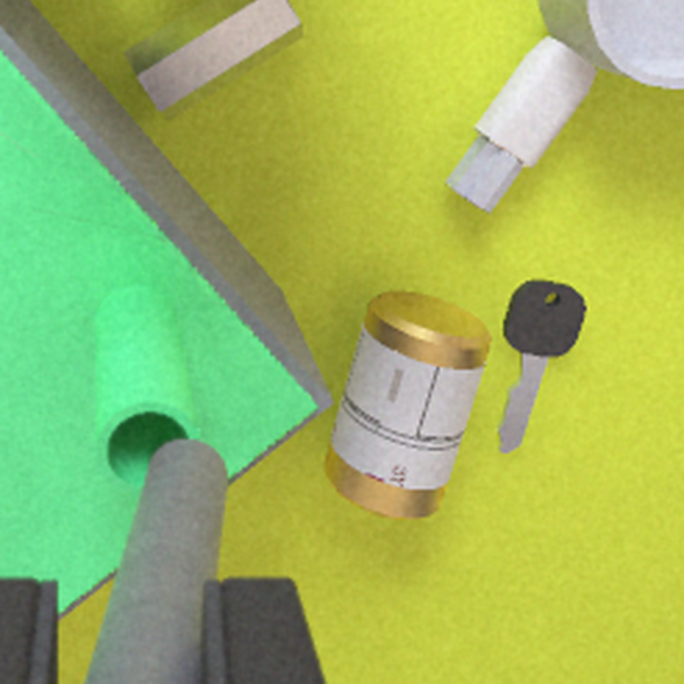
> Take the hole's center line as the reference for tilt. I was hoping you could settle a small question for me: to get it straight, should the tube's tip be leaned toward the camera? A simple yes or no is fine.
Yes
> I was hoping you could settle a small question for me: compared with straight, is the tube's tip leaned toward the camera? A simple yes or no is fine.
No
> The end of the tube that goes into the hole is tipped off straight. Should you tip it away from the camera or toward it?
toward
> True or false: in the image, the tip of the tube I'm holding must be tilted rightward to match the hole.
False
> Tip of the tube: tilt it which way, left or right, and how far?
9° to the left
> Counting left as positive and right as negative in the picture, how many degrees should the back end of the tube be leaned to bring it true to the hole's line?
-9°
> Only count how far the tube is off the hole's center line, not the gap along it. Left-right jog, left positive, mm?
5.1 mm
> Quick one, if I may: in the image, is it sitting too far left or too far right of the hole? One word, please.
right
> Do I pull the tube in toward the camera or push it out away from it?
Pull it in toward the camera, 4.4 mm.
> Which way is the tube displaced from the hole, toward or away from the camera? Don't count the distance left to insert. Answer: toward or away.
away
